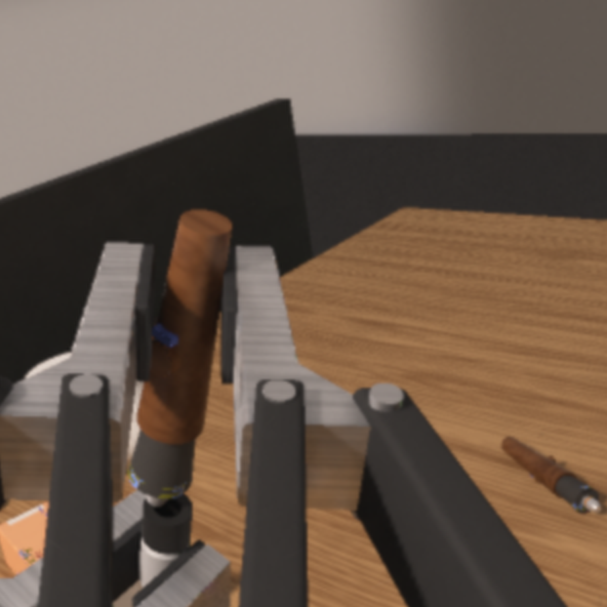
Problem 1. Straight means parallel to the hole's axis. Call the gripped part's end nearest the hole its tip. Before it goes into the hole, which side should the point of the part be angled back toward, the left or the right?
It should be angled back toward the right.

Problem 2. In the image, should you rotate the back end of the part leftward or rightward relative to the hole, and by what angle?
Leftward, 5°

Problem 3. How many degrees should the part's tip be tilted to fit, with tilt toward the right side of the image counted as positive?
5°

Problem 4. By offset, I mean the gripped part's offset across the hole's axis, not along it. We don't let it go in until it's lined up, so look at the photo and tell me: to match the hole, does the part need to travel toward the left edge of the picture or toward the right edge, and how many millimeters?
Toward the right edge, 2.6 mm

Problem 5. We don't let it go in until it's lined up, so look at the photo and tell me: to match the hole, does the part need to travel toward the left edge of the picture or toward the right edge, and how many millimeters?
Toward the right edge, 2.6 mm

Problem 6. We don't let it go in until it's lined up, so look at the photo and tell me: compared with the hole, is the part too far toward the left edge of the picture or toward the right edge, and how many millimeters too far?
Toward the left edge, 2.6 mm
